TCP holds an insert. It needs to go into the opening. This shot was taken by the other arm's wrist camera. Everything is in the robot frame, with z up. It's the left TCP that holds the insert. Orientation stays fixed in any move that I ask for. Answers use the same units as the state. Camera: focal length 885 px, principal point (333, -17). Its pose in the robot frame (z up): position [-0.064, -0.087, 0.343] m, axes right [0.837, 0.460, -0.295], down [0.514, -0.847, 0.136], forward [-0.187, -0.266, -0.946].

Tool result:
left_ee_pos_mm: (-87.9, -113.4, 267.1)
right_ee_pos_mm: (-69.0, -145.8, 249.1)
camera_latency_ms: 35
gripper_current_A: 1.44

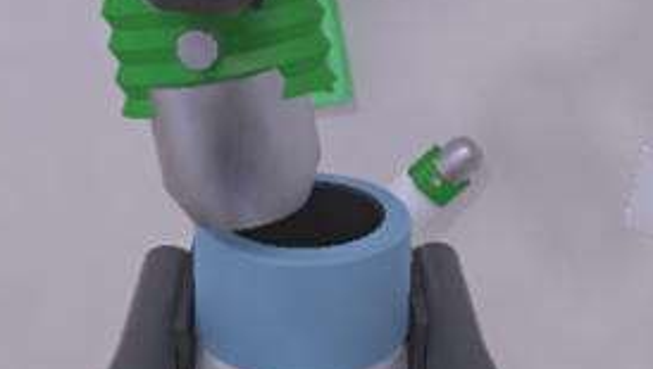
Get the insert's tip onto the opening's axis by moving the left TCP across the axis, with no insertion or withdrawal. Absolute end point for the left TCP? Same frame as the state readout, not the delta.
(-85.7, -112.1, 258.6)
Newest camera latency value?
35 ms
